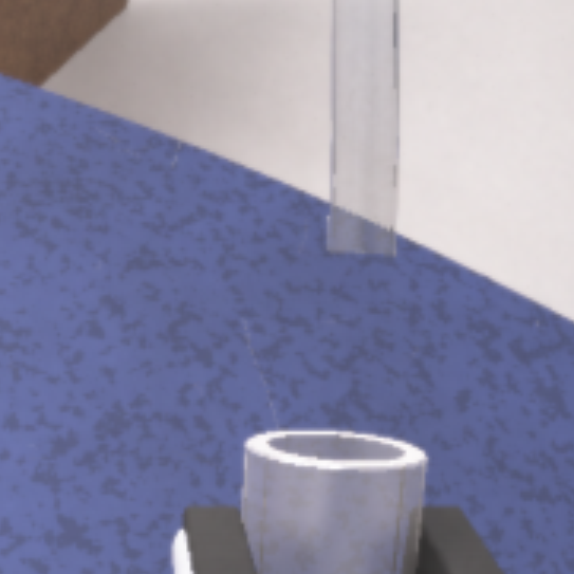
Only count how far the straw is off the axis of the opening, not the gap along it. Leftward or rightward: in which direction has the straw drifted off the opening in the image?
Rightward
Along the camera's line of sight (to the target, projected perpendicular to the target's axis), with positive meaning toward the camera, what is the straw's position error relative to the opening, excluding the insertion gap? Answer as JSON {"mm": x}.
{"mm": -3.2}
